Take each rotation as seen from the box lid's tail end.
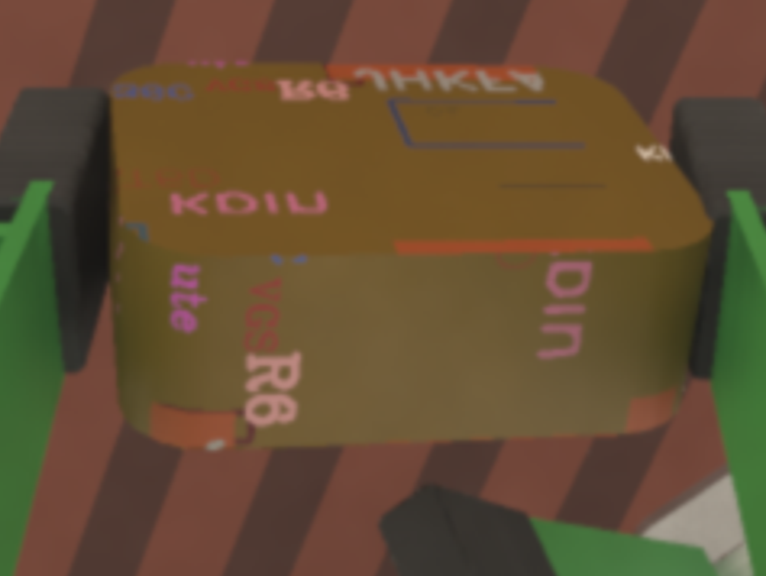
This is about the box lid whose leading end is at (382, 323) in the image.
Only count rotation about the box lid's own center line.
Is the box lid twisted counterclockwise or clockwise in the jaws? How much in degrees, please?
11 deg counterclockwise
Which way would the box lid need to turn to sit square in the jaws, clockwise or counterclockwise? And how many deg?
11 deg clockwise
